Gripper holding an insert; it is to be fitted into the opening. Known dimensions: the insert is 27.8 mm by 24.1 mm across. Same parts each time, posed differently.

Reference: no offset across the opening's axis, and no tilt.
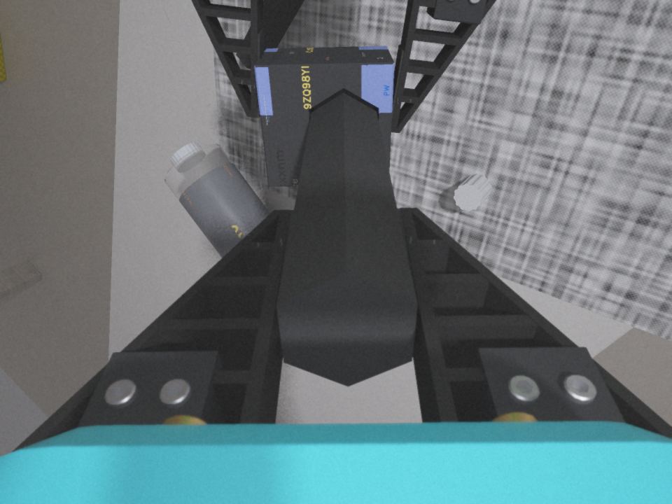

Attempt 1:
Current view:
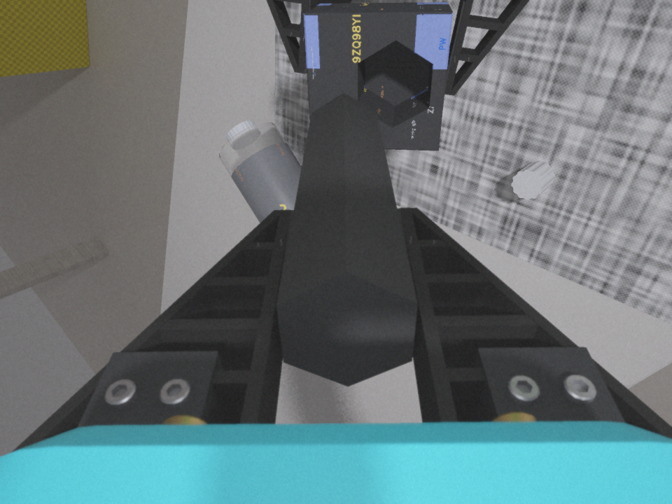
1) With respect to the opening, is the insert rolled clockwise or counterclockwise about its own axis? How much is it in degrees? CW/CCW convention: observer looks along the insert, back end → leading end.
0.0°
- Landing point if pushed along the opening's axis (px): (344, 128)
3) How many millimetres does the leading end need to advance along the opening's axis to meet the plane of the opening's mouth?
Hard to tell from nearly end-on: roughly 0 to 8 mm. A look from the side would settle it.

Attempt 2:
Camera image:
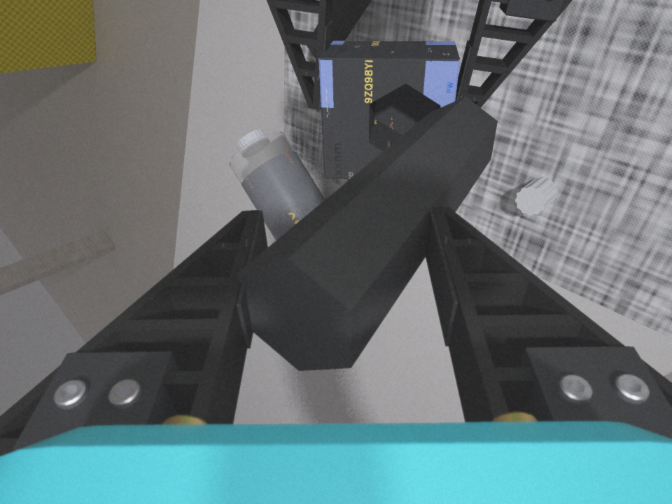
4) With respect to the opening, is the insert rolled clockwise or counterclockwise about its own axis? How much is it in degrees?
0.0°
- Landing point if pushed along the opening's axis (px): (459, 128)
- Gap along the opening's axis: 7.4 mm

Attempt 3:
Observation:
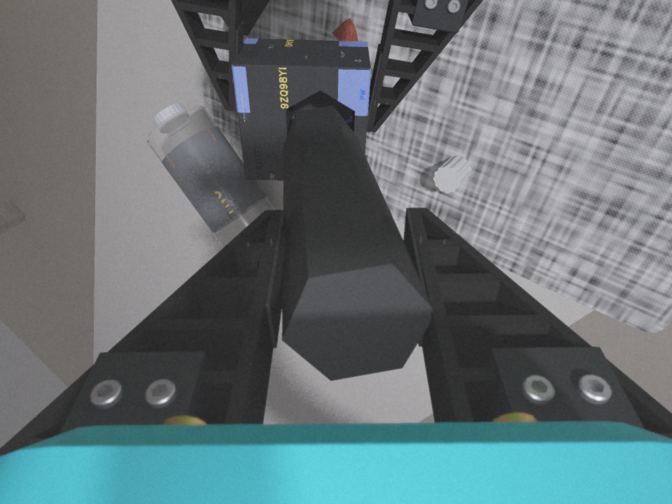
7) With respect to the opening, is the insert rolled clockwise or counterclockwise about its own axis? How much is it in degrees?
Clockwise, 20.8°
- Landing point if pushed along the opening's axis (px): (320, 133)
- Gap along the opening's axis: 5.6 mm

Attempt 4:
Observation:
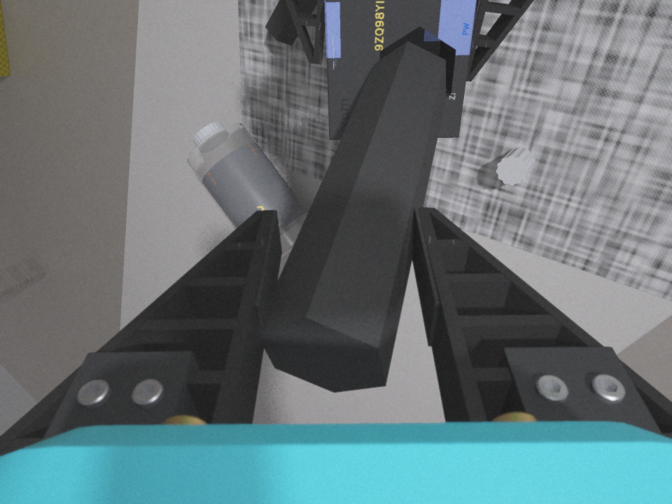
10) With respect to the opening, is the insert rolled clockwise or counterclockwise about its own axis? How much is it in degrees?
Counterclockwise, 6.8°
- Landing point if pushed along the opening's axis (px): (408, 78)
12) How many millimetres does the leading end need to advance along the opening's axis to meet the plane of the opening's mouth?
Hard to tell from nearly end-on: roughly 0 to 11 mm. A look from the side would settle it.

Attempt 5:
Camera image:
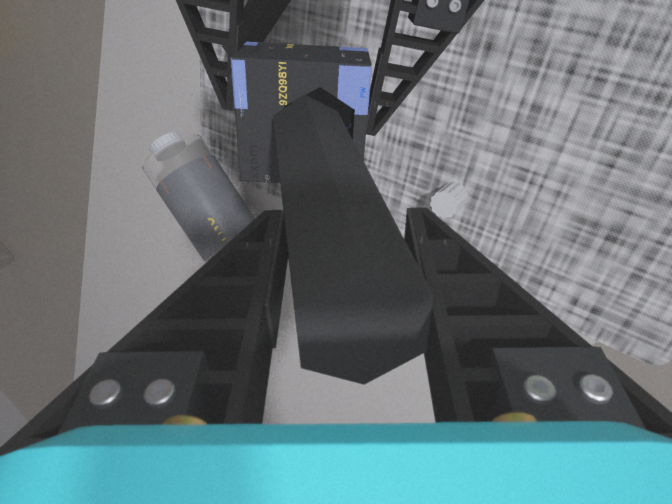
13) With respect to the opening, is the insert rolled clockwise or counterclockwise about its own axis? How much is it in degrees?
Counterclockwise, 4.0°
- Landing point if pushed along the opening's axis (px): (307, 130)
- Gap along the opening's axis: 2.0 mm

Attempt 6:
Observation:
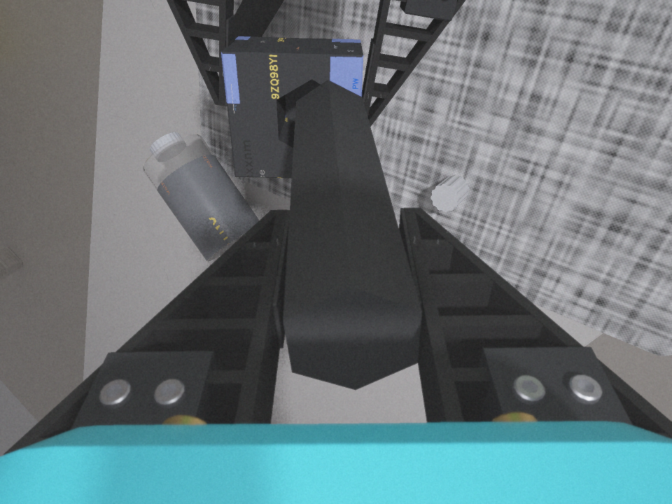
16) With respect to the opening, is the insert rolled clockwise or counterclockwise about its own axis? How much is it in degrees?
Counterclockwise, 4.1°
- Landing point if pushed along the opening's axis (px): (330, 116)
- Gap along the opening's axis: 1.3 mm

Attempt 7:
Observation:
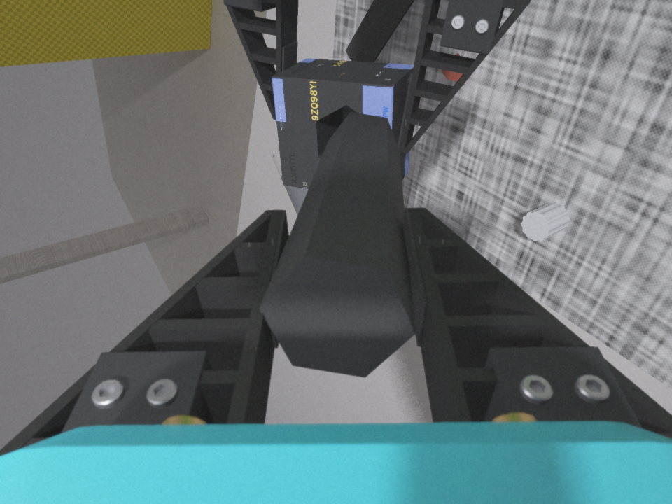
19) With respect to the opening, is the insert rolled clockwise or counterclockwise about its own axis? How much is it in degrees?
Counterclockwise, 22.5°
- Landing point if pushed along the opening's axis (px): (367, 141)
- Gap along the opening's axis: 4.8 mm
